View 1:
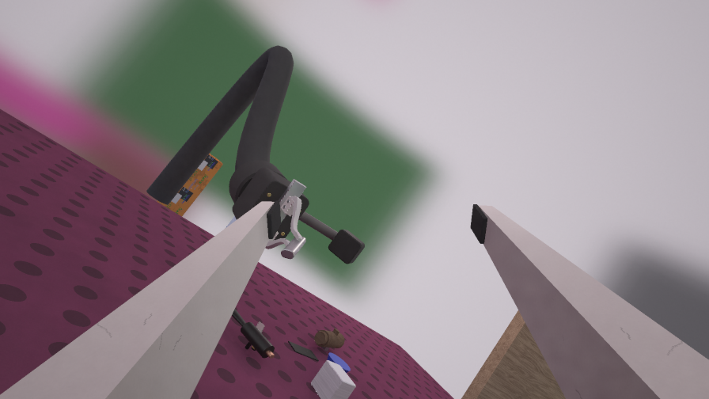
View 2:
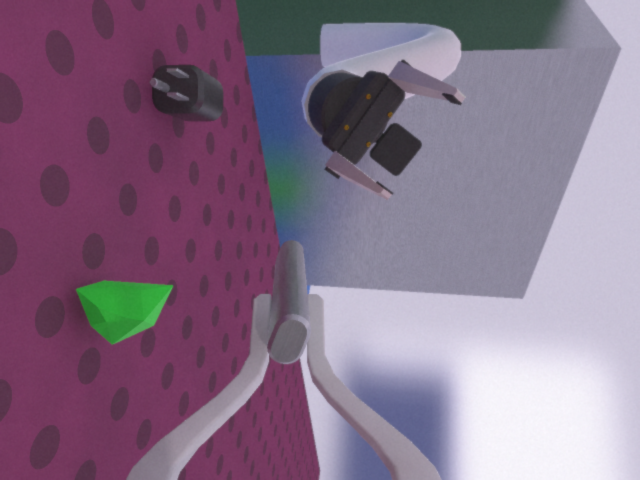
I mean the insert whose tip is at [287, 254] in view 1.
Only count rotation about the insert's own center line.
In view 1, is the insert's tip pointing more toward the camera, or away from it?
toward
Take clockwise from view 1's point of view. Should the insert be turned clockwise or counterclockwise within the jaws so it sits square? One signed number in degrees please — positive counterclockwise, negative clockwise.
-21
